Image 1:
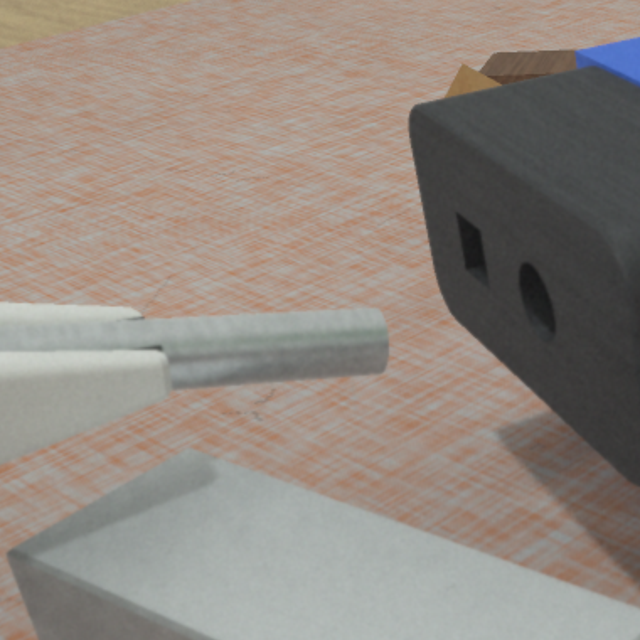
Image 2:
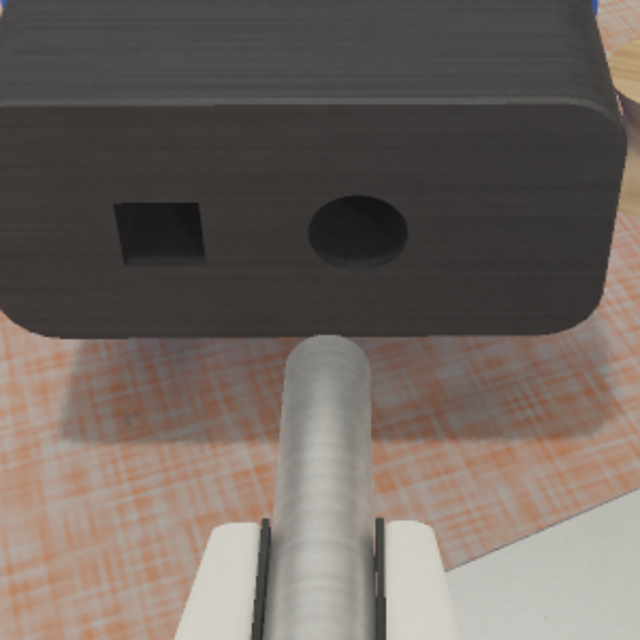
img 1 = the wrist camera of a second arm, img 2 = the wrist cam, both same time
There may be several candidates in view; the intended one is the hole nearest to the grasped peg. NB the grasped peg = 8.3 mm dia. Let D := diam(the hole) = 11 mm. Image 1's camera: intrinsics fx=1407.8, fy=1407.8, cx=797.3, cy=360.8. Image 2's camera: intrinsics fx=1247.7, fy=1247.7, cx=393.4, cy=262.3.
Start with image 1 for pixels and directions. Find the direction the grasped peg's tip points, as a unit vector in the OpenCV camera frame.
[0.81, -0.07, 0.58]
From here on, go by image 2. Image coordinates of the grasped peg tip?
[327, 370]
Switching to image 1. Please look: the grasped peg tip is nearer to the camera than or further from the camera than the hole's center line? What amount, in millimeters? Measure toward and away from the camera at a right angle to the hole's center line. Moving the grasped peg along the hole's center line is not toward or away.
2.7 mm further
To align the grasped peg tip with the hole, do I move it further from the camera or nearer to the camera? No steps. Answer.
Nearer
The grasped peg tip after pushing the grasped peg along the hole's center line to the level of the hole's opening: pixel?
[527, 295]
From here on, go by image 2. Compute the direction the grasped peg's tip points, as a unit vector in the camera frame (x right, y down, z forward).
[-0.03, -0.47, 0.88]
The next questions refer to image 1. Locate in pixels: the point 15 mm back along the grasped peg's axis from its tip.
[252, 349]
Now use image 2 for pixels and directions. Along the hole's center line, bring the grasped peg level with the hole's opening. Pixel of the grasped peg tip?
[331, 235]
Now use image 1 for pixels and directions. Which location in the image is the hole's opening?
[536, 302]
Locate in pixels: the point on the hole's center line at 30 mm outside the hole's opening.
[306, 373]
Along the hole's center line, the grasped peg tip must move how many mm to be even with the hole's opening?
20.3 mm
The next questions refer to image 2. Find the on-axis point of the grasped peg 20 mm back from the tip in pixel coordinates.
[323, 499]
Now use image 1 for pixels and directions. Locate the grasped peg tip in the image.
[377, 341]
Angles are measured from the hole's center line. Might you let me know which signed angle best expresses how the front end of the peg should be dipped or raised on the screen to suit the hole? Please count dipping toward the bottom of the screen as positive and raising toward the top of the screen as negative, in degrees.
-13°
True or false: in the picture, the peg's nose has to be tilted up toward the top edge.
True
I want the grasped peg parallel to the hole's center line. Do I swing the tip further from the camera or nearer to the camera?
Nearer
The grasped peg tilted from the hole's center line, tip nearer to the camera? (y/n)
No
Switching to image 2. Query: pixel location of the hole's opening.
[358, 234]
